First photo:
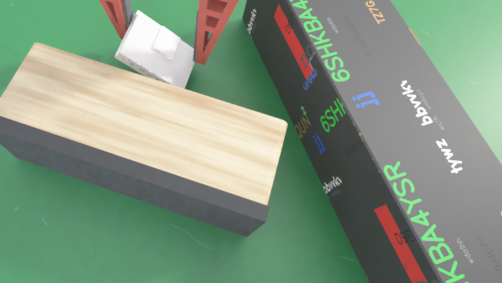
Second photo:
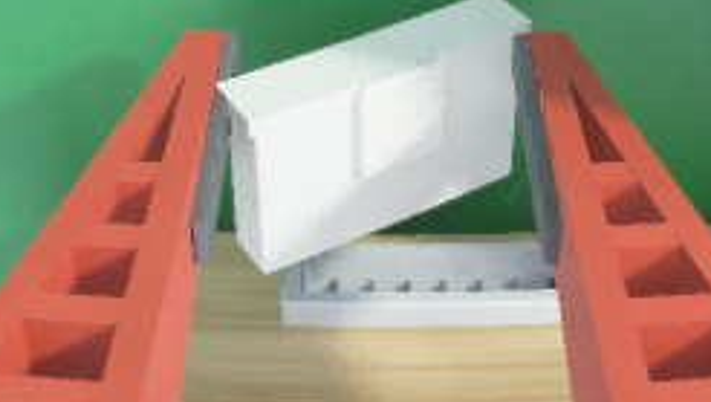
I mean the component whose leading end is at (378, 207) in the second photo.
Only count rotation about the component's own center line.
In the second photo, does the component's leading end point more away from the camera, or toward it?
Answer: Away
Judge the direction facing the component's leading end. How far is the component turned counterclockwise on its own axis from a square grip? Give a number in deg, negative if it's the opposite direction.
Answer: -32
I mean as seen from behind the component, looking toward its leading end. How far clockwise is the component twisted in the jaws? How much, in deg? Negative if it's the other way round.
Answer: -32
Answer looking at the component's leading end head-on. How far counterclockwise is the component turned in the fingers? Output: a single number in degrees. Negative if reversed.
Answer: -32
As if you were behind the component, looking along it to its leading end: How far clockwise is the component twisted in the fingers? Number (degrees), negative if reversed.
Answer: -32
